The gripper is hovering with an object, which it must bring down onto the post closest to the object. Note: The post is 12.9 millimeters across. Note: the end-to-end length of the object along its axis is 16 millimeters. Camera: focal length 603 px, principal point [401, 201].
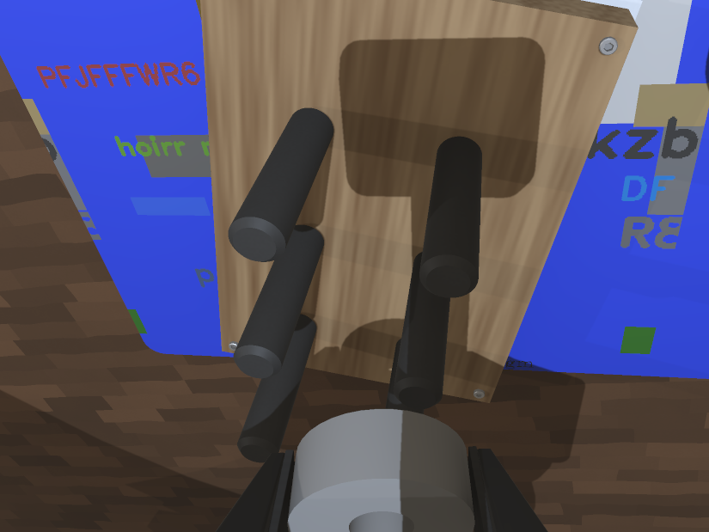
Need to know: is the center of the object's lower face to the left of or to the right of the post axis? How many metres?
0.007 m left
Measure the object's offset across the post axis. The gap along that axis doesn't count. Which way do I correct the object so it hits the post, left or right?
right
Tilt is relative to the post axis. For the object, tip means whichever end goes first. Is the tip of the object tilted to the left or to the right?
The tip is tilted to the left.
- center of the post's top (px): [417, 398]
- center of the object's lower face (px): [381, 458]
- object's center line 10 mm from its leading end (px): [381, 500]
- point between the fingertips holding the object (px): [381, 467]
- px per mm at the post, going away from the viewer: 2.3
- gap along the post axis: 0.018 m
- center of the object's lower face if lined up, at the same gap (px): [409, 463]
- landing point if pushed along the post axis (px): [392, 394]
